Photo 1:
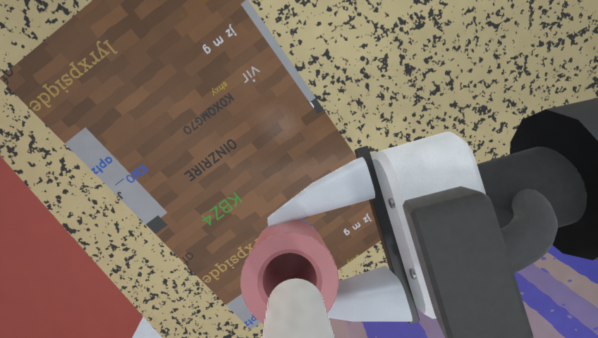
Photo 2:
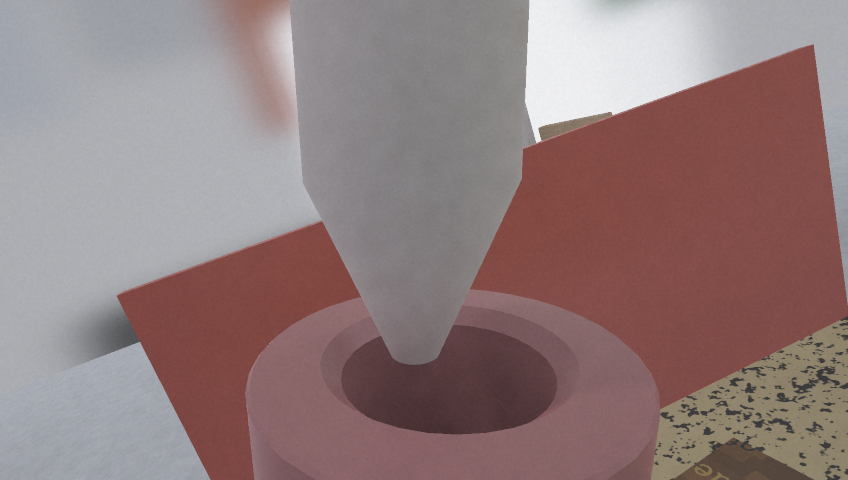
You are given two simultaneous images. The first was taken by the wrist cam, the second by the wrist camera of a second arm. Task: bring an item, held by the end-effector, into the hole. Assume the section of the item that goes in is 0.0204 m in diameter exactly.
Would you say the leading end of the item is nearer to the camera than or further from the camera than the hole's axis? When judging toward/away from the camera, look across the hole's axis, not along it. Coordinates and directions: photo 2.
Nearer

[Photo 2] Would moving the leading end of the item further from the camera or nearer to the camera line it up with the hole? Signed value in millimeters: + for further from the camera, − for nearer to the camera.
1.1

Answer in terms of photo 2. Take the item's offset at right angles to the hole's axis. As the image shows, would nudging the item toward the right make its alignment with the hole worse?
No

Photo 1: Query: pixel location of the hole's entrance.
(289, 281)

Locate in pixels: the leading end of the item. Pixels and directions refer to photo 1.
(294, 289)

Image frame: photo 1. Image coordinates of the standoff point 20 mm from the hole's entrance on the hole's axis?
(289, 299)

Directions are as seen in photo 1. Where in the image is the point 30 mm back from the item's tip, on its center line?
(296, 321)

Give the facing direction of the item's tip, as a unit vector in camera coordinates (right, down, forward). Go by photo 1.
[-0.03, 0.03, 1.00]

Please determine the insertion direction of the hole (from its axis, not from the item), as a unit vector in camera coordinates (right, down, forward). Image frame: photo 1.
[-0.03, 0.04, 1.00]

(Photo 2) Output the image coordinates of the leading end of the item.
(415, 352)

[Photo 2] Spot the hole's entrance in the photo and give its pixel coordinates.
(448, 352)

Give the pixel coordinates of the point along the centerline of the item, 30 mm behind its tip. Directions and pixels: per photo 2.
(410, 46)

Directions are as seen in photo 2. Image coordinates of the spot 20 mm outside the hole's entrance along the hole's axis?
(450, 164)

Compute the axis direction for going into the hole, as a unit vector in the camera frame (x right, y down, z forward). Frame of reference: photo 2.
[0.00, 0.97, 0.24]

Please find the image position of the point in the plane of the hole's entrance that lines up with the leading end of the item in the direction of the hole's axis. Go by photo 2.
(415, 357)

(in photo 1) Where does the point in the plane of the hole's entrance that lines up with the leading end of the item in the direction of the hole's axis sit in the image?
(294, 289)

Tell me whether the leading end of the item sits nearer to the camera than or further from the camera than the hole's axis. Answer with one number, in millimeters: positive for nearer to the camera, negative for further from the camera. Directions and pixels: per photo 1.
-3.2

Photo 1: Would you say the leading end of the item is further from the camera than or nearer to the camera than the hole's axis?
Further
